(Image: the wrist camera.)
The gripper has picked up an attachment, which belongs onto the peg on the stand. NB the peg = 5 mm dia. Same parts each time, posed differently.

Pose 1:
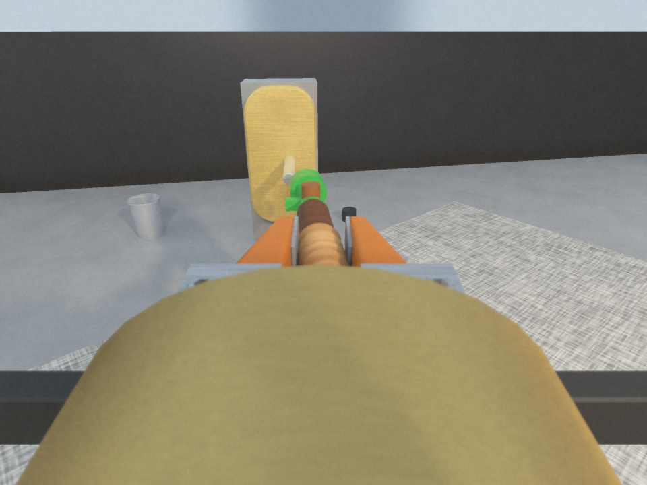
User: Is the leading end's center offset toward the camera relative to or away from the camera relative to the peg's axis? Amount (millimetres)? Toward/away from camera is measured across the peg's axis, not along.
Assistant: 0 mm
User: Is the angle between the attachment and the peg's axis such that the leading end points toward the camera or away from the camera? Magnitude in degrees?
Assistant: Away, 1°
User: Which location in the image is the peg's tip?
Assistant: [289, 179]
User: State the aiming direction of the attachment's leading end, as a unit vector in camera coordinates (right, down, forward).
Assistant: [-0.10, -0.43, 0.90]

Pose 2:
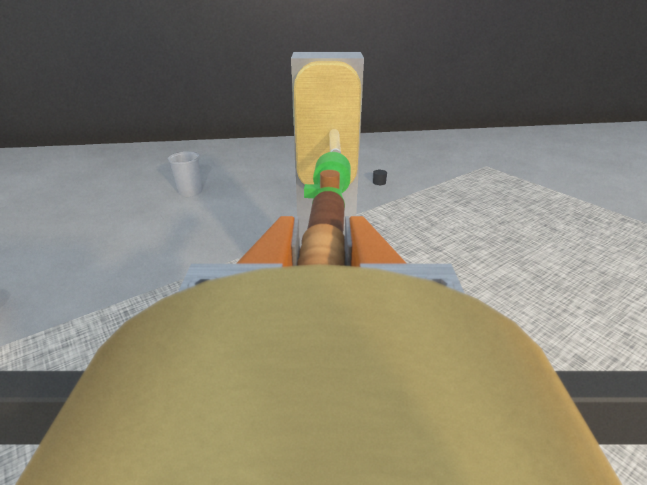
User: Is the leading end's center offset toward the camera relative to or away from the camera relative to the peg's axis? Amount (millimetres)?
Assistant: Toward, 4 mm
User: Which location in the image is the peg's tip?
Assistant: [335, 154]
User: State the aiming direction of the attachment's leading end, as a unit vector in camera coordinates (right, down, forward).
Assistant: [0.07, -0.54, 0.84]

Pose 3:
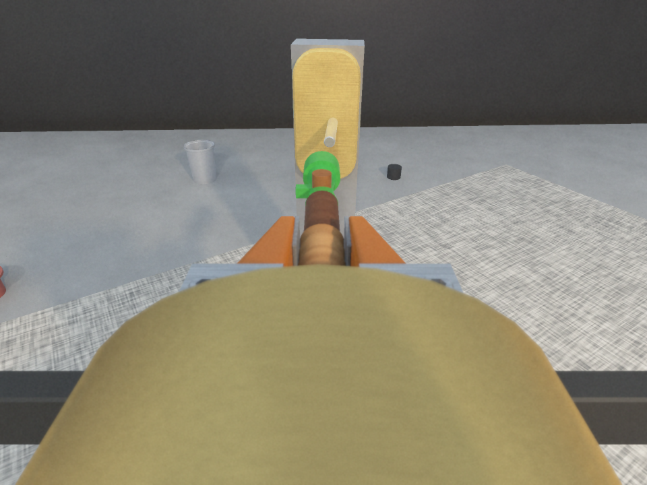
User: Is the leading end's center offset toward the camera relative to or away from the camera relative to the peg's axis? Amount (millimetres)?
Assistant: 0 mm
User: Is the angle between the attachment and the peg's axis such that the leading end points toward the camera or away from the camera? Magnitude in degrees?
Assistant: Away, 1°
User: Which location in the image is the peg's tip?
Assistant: [329, 142]
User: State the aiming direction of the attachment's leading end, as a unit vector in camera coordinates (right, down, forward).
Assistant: [0.00, -0.54, 0.84]

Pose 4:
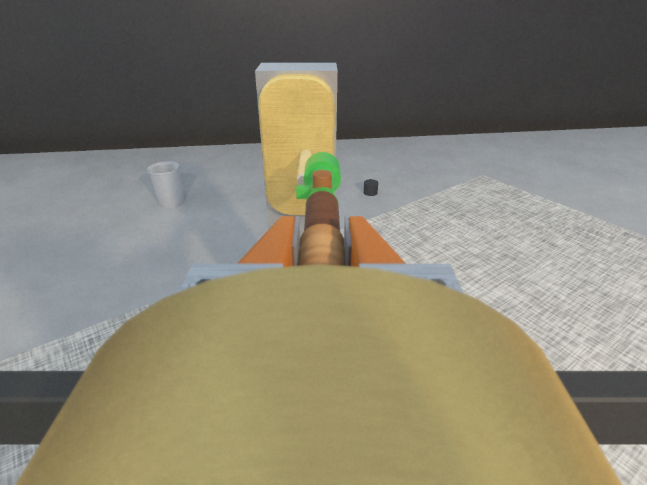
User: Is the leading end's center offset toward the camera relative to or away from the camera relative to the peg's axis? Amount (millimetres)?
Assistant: Toward, 6 mm
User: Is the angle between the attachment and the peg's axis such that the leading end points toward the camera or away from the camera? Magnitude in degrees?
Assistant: 0°
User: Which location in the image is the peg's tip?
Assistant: [303, 181]
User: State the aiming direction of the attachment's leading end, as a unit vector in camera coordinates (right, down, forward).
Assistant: [0.00, -0.54, 0.84]

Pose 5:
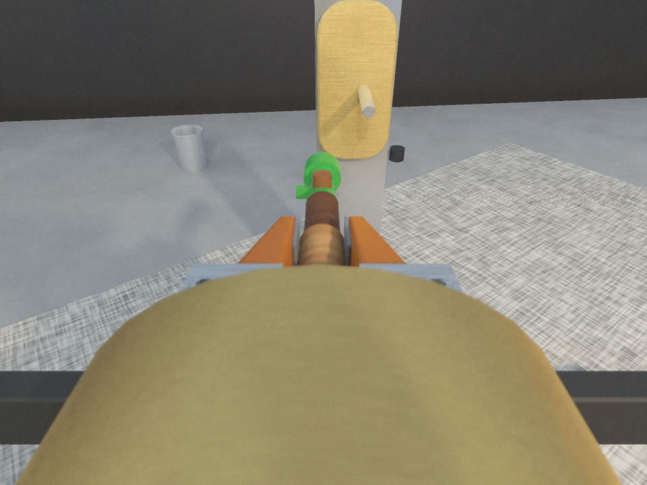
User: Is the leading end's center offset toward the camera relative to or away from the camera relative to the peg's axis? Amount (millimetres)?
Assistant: Away, 18 mm
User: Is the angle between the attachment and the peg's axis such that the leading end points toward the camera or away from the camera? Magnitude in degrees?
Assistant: Away, 2°
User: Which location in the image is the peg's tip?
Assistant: [368, 111]
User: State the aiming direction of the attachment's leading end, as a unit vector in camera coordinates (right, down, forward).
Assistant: [0.00, -0.54, 0.84]

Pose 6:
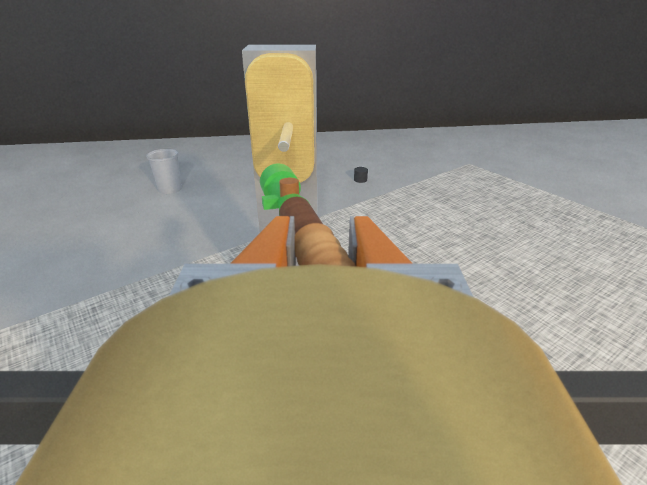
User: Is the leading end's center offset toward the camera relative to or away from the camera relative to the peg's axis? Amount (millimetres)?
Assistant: Away, 3 mm
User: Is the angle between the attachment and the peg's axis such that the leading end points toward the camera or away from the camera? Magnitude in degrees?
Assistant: Away, 9°
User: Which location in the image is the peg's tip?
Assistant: [283, 146]
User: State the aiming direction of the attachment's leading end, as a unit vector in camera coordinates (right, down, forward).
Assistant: [-0.28, -0.46, 0.84]

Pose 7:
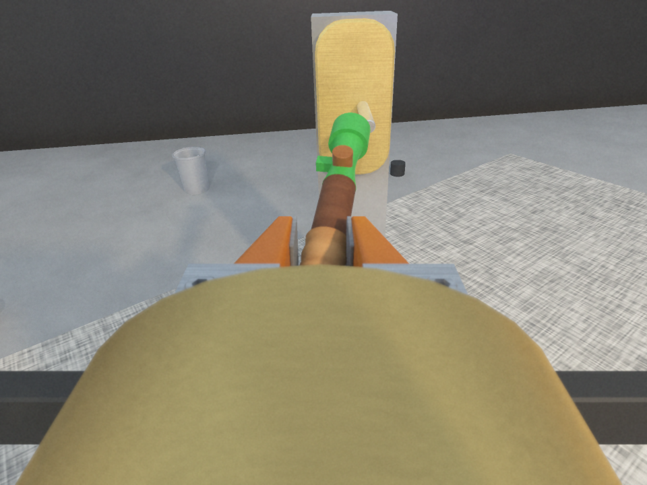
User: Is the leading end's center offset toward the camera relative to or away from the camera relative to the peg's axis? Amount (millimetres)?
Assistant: Toward, 3 mm
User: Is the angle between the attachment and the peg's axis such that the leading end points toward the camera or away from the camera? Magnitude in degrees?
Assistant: Toward, 14°
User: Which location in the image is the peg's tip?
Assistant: [368, 126]
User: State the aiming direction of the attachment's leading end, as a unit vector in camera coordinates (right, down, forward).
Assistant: [0.17, -0.76, 0.63]
